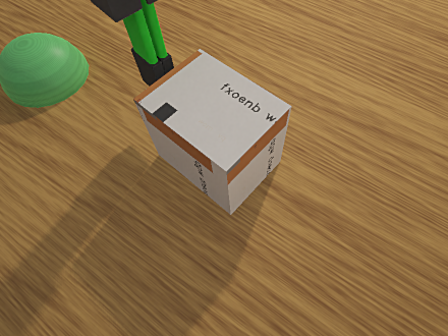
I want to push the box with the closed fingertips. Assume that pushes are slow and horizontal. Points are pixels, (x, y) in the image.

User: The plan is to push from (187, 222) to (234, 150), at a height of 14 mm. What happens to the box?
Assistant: It slides, and turns counterclockwise by about 25° (seen from above).
